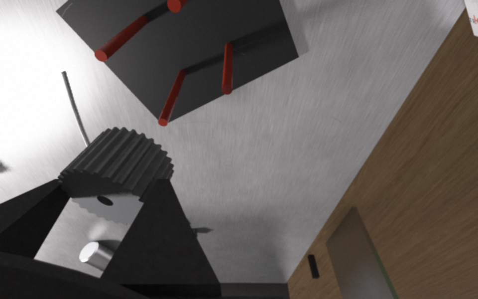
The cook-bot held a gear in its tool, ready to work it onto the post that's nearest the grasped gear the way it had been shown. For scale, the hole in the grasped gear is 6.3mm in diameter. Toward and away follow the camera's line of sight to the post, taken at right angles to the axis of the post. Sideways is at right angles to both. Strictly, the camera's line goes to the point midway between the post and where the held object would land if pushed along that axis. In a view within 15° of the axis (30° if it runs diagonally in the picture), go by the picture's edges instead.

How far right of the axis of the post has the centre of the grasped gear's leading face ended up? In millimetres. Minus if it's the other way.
-4.6
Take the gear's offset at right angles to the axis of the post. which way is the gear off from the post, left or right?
left
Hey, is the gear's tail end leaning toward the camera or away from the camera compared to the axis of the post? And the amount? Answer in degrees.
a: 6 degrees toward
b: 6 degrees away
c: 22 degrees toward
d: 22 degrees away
b
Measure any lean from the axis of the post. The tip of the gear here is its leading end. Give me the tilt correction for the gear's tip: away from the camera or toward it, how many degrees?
Away from the camera, 6°
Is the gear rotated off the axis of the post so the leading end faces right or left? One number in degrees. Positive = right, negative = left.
10
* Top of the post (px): (162, 122)
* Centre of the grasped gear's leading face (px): (136, 158)
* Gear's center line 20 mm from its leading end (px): (110, 193)
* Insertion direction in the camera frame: [-0.02, -0.67, 0.74]
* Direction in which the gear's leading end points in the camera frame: [0.19, -0.66, 0.72]
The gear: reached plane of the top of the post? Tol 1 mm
No
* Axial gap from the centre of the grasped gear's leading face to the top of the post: 29.1 mm
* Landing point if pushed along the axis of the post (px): (153, 121)
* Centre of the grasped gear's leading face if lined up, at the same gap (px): (148, 159)
